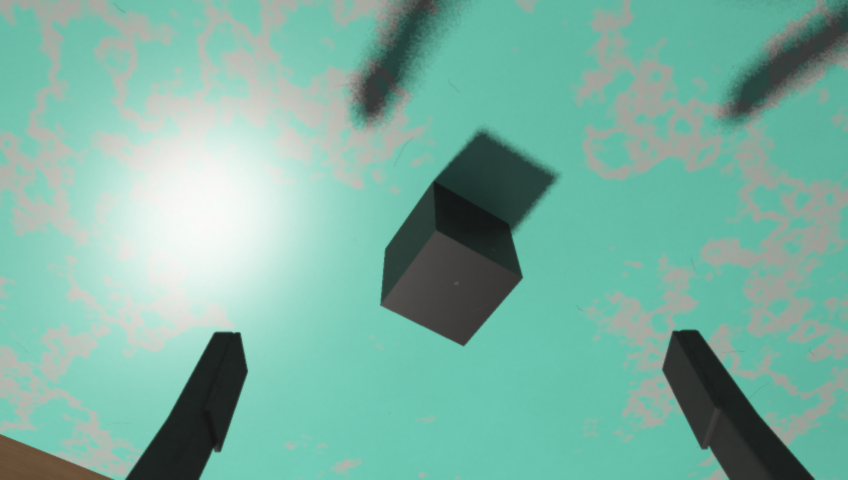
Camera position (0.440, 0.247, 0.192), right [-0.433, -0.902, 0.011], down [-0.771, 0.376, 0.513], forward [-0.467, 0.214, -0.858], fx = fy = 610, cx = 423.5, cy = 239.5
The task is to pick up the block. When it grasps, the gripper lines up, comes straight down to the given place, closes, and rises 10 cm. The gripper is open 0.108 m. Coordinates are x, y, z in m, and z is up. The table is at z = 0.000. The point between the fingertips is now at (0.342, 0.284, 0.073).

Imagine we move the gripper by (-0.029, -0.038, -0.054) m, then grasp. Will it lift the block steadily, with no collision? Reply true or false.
false

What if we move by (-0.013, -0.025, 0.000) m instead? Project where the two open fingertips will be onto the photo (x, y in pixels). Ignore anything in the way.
(354, 353) and (773, 351)

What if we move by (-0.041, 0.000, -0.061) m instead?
(346, 316) and (635, 315)

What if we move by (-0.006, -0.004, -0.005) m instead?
(274, 347) and (678, 346)

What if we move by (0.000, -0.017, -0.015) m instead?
(309, 293) and (706, 292)

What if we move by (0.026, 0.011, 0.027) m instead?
(94, 369) and (629, 366)

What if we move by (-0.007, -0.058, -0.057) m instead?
(451, 185) and (786, 184)

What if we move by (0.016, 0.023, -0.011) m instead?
(148, 312) and (552, 310)
